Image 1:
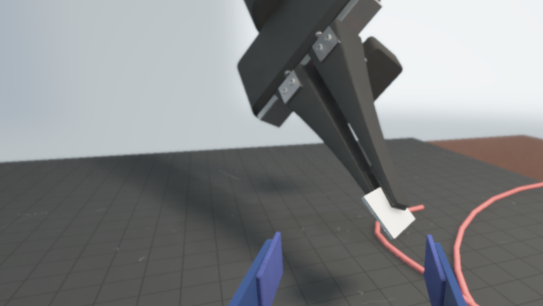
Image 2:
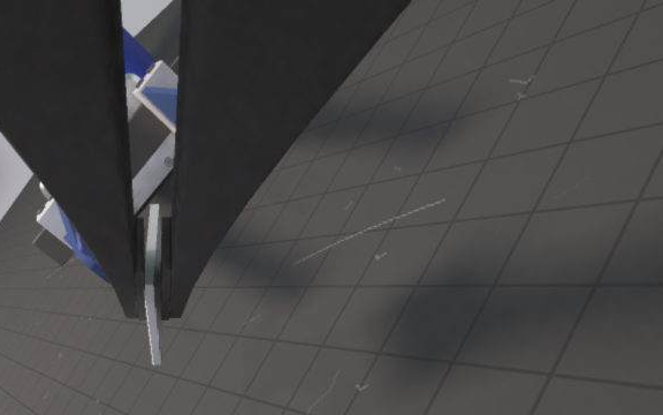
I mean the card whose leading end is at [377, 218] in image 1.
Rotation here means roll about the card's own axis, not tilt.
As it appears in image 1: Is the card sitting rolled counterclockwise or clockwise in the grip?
Clockwise
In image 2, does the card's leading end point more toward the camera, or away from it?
Away
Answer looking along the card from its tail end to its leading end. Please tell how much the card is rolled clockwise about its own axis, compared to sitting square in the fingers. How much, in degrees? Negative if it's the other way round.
-4.5
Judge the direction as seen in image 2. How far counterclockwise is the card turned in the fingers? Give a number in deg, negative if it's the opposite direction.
4.5
